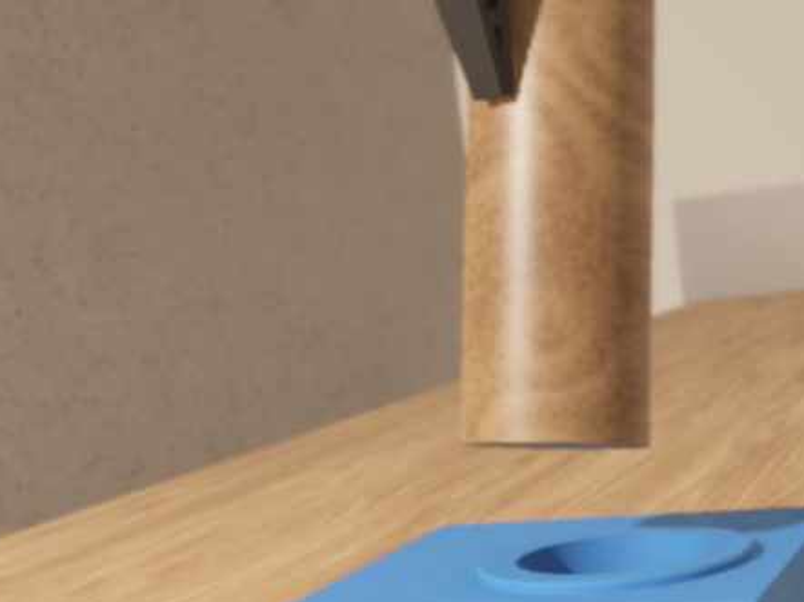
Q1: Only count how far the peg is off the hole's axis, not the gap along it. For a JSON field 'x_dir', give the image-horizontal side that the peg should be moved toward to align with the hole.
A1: right
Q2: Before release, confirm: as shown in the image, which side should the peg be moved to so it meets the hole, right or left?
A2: Right
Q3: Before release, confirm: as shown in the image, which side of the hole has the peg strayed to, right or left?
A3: Left
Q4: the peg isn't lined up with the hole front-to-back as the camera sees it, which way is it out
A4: back, away from the camera
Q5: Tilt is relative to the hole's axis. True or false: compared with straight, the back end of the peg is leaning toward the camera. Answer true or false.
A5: false
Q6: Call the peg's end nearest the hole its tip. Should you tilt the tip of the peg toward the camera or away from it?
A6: away
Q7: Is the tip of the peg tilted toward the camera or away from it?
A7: toward
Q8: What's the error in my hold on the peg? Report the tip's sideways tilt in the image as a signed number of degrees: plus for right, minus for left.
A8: -7°
